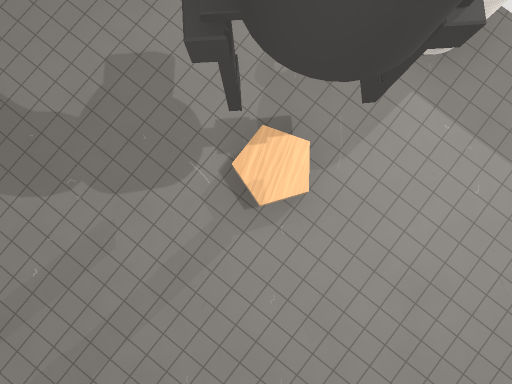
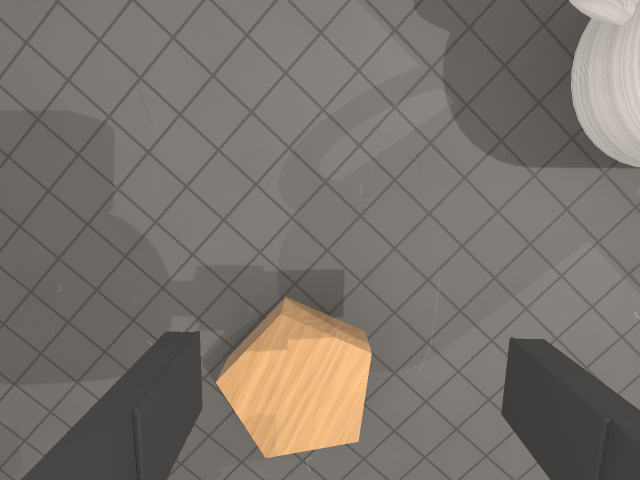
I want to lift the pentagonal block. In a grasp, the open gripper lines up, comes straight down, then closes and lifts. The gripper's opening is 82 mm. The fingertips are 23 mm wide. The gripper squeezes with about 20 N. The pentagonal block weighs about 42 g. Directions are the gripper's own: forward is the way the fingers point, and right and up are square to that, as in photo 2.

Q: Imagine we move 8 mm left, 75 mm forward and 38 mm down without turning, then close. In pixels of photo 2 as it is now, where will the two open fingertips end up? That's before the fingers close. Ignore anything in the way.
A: [234, 364] and [405, 367]

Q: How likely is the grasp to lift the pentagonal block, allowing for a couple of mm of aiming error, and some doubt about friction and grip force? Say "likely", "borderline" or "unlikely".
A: unlikely

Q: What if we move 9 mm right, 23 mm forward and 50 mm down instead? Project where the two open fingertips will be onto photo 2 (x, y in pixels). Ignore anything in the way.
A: [253, 468] and [486, 473]

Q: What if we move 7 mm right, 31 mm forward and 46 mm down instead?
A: [248, 444] and [470, 448]
